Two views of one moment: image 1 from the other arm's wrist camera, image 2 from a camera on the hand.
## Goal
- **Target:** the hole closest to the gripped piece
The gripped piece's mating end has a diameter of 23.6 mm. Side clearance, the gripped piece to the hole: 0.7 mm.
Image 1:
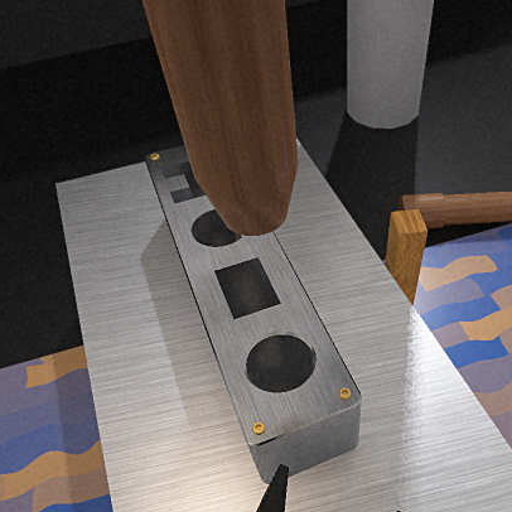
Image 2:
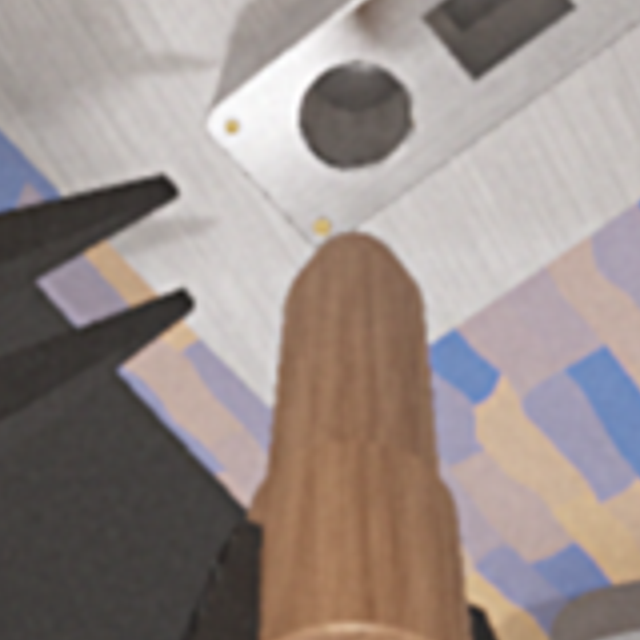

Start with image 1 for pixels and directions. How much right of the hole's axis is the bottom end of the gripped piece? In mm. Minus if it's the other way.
0.9
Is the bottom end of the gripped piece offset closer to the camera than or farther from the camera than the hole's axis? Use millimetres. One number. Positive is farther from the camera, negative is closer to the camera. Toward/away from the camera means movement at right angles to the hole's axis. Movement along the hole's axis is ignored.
-1.0
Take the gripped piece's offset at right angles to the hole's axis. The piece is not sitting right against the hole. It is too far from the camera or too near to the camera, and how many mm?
Too near to the camera, by 1.0 mm.
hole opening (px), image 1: [279, 360]
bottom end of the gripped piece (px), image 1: [255, 213]
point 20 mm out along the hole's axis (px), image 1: [273, 328]
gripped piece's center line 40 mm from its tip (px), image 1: [222, 40]
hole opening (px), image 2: [356, 117]
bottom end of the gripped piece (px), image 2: [354, 271]
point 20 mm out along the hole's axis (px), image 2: [356, 153]
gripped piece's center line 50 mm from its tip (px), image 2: [353, 439]
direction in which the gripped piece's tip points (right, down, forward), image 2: [0.00, -0.41, 0.91]
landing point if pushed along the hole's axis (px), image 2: [354, 123]
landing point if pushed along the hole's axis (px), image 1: [282, 362]
